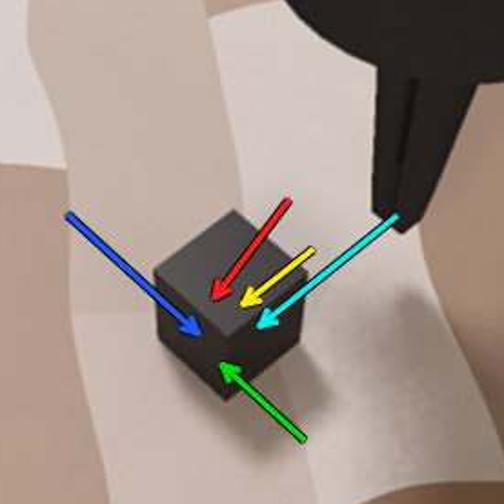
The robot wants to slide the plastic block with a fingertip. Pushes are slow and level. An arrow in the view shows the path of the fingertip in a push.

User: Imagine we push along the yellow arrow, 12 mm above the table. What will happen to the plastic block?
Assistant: It slides along with almost no turn.
